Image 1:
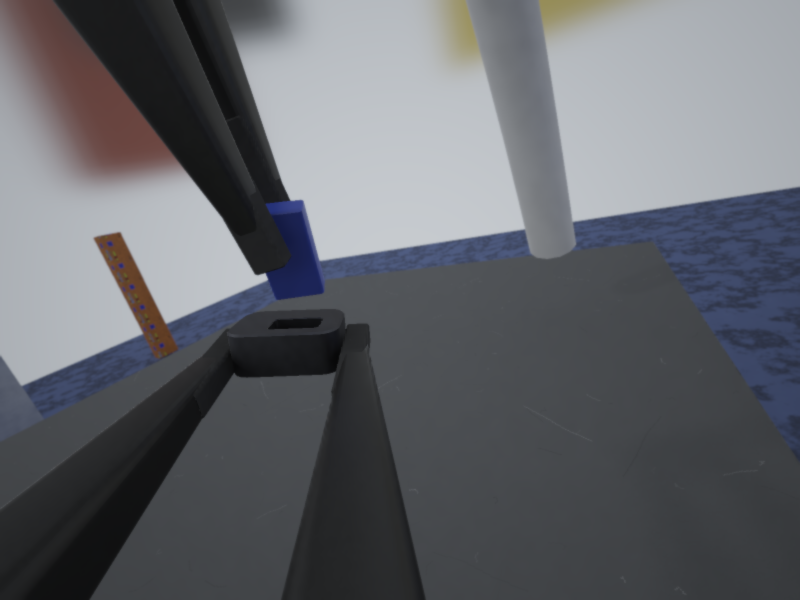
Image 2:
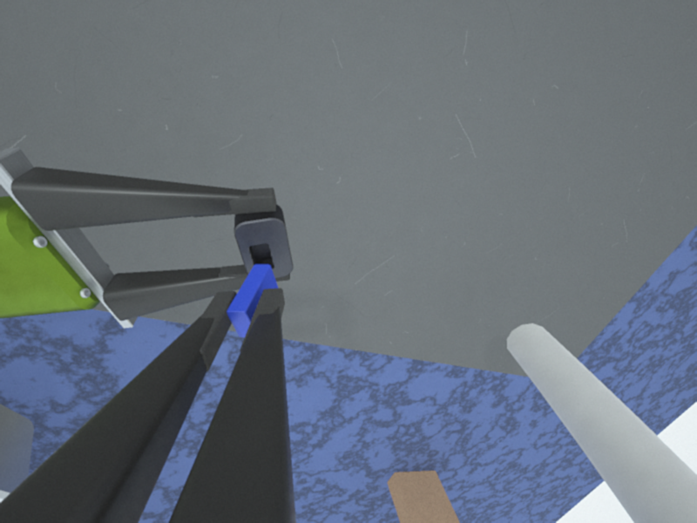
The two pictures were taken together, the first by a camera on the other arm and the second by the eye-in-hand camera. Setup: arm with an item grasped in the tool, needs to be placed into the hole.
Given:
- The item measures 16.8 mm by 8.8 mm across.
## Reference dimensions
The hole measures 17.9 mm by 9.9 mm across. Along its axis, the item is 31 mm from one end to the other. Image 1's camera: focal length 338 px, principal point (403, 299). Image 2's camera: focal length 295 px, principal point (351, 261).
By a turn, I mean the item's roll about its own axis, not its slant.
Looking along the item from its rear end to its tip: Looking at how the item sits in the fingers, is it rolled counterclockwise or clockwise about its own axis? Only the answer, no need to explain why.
counterclockwise
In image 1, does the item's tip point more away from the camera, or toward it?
away
